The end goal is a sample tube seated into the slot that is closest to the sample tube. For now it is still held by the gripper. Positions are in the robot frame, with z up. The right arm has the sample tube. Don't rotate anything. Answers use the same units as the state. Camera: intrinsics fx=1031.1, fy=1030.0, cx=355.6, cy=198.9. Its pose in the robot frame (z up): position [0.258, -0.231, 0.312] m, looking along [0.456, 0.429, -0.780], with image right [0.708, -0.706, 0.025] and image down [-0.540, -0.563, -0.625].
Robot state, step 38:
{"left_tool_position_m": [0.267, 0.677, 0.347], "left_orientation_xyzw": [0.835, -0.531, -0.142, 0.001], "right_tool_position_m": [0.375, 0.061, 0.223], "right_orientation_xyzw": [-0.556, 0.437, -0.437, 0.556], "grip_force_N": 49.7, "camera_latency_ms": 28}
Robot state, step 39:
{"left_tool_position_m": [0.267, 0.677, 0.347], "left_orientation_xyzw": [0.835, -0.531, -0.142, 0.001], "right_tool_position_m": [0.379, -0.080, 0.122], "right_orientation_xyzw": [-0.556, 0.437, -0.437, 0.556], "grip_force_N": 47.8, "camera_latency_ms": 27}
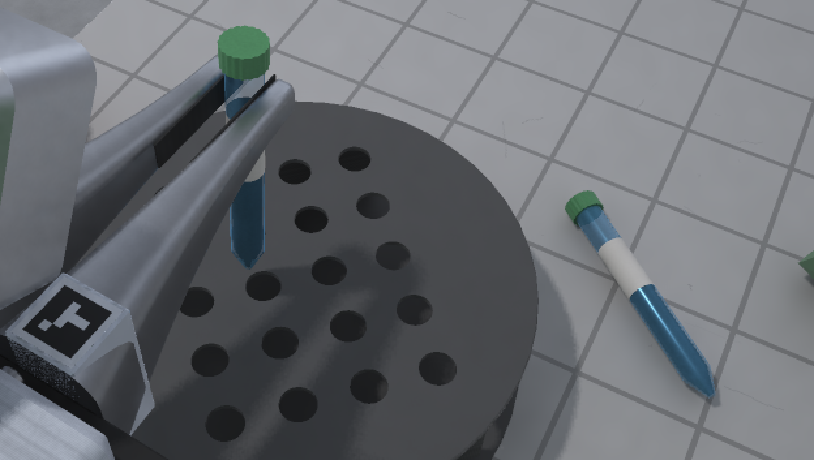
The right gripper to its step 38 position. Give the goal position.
[0.375, 0.061, 0.223]
